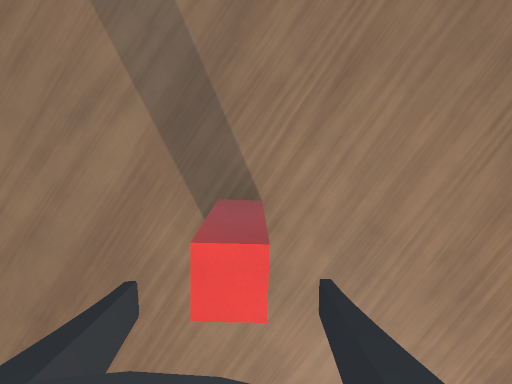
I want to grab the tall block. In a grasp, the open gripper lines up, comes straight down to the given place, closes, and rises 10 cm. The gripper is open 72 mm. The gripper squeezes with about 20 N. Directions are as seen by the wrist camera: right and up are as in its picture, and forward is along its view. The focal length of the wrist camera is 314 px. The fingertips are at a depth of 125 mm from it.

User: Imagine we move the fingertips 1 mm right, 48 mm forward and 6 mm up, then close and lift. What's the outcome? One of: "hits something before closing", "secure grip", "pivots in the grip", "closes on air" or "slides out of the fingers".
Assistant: secure grip

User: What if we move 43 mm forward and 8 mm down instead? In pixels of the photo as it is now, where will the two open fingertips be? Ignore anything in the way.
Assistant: (168, 286) and (302, 285)

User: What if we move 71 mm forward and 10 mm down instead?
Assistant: (181, 275) and (296, 274)
